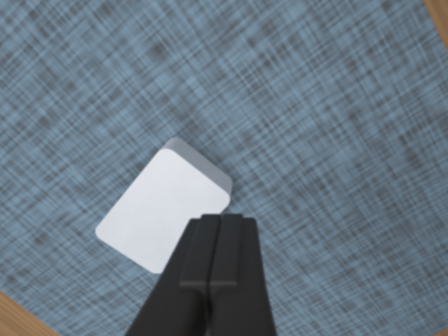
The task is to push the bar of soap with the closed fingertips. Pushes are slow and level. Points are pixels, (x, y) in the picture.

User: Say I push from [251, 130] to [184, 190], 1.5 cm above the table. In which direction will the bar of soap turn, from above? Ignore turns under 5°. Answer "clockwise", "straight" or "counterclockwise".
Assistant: straight
